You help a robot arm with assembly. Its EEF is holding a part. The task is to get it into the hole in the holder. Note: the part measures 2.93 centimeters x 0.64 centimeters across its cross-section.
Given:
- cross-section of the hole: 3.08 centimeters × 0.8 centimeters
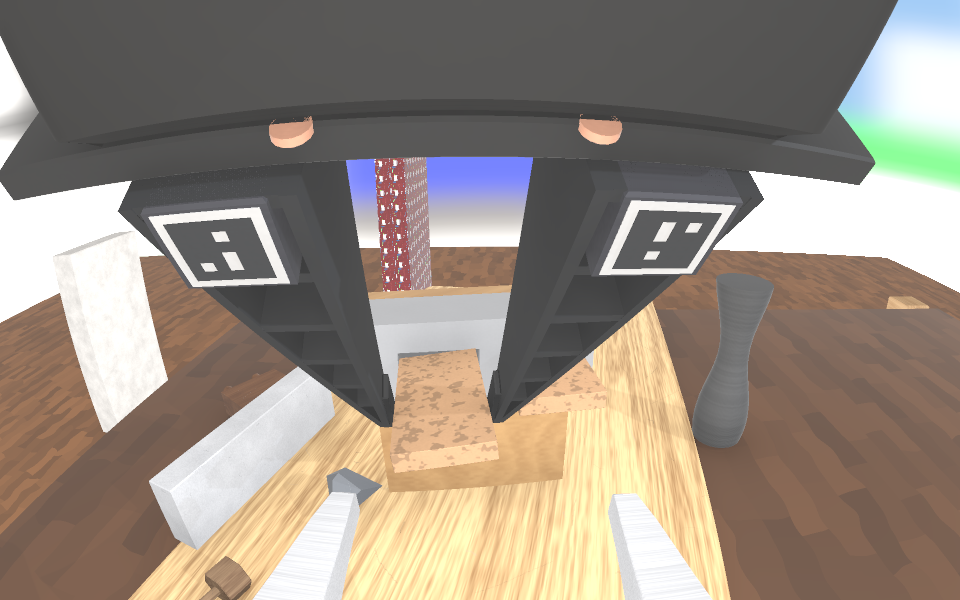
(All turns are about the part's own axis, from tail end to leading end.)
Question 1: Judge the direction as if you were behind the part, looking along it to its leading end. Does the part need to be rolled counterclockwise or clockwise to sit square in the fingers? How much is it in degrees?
6° clockwise
